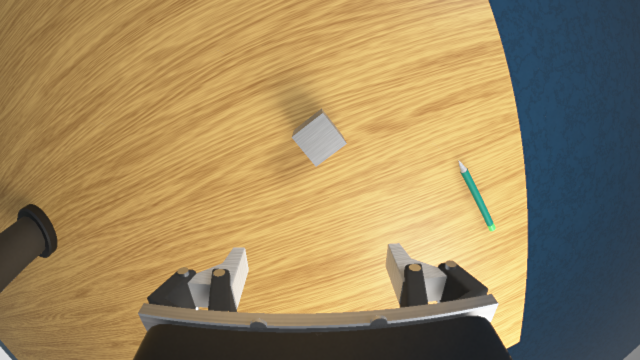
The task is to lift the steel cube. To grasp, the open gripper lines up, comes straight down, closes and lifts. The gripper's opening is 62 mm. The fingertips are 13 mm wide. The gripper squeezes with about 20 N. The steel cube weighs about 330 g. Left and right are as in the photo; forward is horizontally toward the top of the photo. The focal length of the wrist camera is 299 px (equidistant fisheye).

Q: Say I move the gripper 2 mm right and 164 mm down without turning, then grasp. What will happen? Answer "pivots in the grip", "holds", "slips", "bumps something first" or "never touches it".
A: slips
